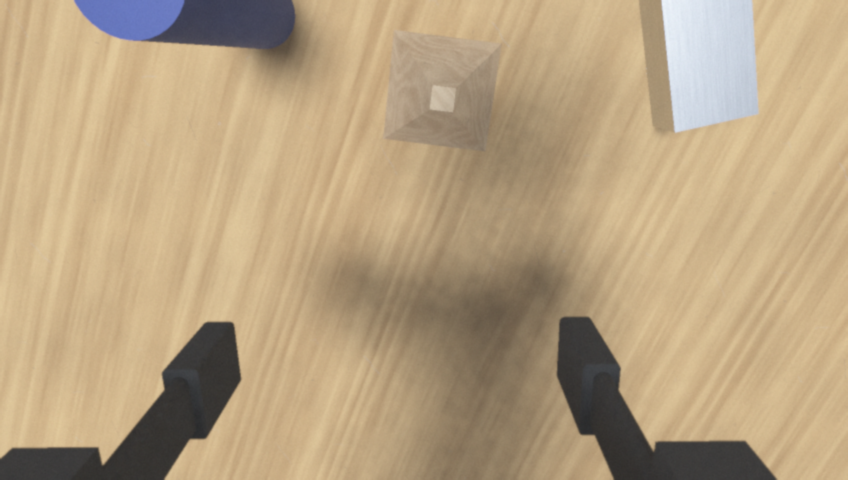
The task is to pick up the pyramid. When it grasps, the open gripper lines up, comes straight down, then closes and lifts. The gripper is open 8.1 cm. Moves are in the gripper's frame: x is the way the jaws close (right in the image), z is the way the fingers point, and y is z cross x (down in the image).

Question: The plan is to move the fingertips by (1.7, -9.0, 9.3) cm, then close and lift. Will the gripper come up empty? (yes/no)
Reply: yes

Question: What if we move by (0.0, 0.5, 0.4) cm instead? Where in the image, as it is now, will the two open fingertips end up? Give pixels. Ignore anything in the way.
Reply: (245, 363) and (553, 359)

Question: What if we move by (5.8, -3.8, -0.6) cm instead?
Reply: (466, 208) and (832, 201)
